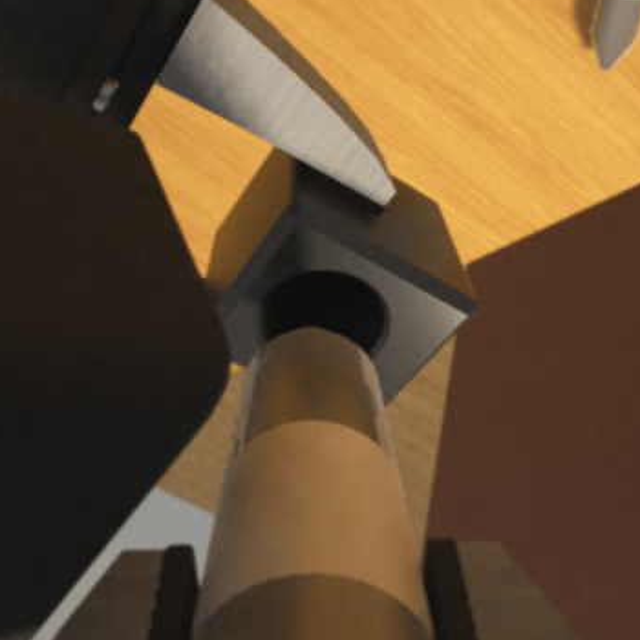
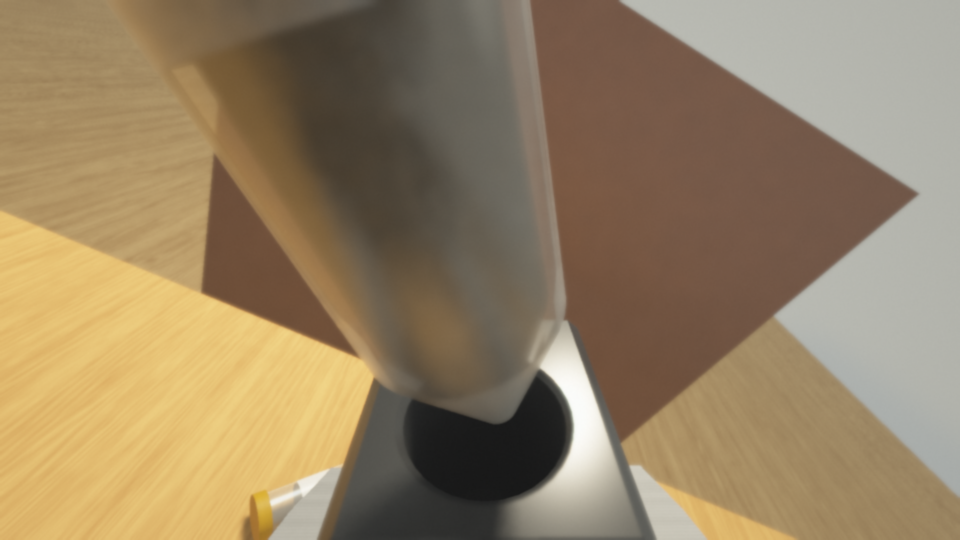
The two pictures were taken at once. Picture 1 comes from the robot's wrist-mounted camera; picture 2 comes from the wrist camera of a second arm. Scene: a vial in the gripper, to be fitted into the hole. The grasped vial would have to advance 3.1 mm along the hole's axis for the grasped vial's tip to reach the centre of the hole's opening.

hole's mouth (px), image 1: [322, 325]
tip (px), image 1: [310, 340]
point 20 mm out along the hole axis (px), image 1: [327, 414]
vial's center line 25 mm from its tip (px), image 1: [310, 422]
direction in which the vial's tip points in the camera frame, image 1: [0.00, -0.22, 0.98]
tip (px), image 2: [497, 404]
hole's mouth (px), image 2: [484, 412]
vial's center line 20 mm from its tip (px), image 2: [453, 287]
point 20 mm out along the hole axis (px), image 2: [482, 283]
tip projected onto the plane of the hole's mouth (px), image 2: [497, 421]
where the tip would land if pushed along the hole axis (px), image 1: [310, 328]
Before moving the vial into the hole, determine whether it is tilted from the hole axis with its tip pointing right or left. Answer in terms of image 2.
right
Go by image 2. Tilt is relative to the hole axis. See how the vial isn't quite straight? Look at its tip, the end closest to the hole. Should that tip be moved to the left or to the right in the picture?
Left
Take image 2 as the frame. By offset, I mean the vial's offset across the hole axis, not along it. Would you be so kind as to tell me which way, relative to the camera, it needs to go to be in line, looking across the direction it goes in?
Away from the camera
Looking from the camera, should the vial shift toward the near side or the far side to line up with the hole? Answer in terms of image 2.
Far side
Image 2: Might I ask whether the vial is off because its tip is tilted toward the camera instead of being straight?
No
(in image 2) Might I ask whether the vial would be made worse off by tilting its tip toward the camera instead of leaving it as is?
No
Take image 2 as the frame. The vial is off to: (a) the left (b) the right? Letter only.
b
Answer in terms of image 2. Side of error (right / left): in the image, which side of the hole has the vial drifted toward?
Right
